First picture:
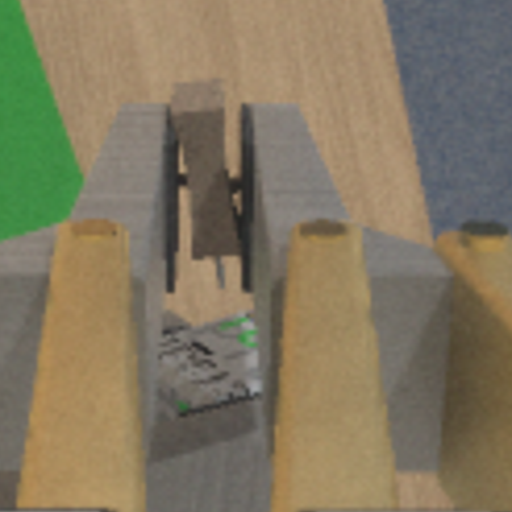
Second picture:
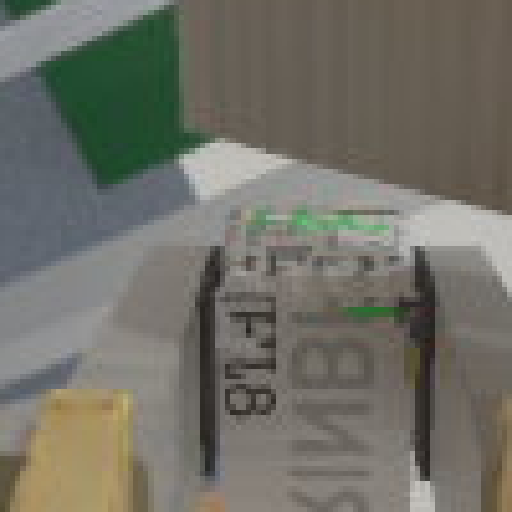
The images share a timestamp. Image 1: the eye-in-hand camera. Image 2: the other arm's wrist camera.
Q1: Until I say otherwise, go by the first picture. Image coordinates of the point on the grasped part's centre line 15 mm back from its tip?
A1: [210, 191]

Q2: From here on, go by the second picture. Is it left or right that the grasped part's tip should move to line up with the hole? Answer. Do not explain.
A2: left

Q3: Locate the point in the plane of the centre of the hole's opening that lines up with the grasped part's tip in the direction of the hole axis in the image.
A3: [303, 242]

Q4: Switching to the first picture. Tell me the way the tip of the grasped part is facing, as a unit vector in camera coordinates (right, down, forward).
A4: [0.12, 0.90, 0.42]

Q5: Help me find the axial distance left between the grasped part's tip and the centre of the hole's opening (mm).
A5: 11.3

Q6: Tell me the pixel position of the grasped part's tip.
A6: [221, 280]

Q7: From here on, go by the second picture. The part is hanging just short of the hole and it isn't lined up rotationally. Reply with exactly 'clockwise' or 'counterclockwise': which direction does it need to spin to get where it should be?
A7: counterclockwise

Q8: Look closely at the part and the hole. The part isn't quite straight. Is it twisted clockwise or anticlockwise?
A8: clockwise

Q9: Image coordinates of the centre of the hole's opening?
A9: [289, 250]

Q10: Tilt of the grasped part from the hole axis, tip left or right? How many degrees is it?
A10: Can't tell exactly from this view: probably between 27° left and 6° right. A closer look or another angle would help.

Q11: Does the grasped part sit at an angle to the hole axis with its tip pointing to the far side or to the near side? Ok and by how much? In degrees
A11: Unclear from this view: somewhere between 15° to the near side and 17° to the far side. A closer look or another angle would help.

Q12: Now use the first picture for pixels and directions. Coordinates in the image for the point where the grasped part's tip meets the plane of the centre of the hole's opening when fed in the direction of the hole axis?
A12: [220, 347]

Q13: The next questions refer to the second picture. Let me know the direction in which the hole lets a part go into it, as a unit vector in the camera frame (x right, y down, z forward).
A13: [-0.01, 0.91, 0.42]

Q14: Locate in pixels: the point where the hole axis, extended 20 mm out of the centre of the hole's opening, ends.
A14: [289, 80]

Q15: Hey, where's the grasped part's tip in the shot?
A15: [304, 150]

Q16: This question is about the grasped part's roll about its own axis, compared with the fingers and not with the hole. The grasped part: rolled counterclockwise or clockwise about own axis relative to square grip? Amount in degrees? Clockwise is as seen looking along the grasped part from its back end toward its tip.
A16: Can't tell exactly from this view: probably between 22° clockwise and 17° counterclockwise. I'd look again from closer, or from another side.

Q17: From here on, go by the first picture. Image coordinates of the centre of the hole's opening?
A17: [201, 347]

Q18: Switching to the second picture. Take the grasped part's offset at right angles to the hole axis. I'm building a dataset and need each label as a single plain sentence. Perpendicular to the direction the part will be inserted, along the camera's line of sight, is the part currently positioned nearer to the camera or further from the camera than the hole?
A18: It is positioned further from the camera.

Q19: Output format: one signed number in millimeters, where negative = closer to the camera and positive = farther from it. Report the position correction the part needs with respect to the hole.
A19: -2.4
